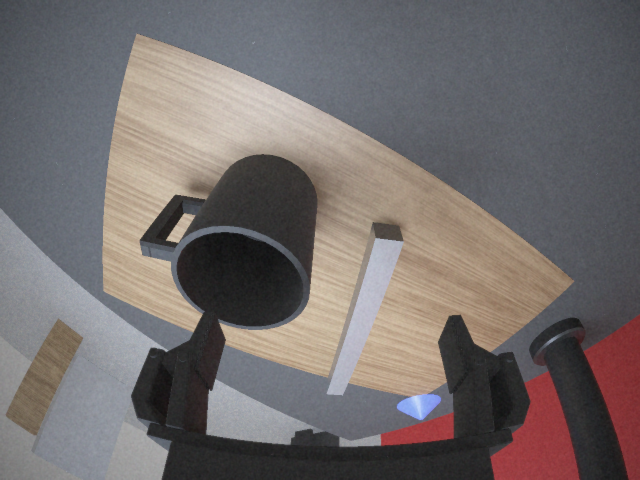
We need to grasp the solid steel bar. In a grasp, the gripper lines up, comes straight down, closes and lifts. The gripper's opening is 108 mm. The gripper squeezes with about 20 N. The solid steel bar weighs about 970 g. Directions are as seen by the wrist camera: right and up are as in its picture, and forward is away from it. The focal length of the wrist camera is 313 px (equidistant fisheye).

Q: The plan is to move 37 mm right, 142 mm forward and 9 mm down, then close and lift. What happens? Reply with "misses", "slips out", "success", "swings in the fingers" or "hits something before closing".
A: swings in the fingers

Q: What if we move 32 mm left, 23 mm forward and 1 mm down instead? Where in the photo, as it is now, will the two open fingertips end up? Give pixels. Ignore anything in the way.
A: [183, 314] and [371, 322]

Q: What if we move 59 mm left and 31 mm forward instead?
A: [149, 307] and [320, 317]

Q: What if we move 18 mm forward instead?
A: [231, 318] and [430, 320]

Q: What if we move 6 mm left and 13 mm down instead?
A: [211, 350] and [429, 354]
